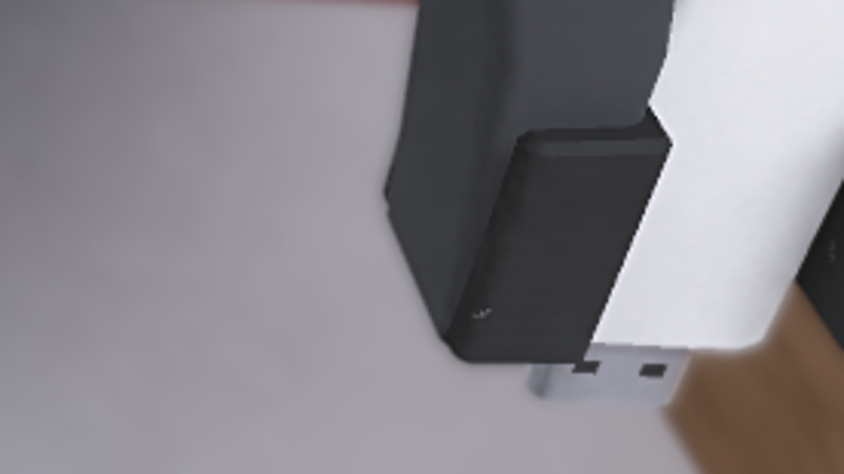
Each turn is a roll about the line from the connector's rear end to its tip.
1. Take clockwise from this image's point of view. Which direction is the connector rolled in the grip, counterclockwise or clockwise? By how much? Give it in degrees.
5.1° clockwise
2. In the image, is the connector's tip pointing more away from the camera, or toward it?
away
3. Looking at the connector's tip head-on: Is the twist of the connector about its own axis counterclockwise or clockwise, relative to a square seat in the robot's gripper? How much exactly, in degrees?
5.1° counterclockwise
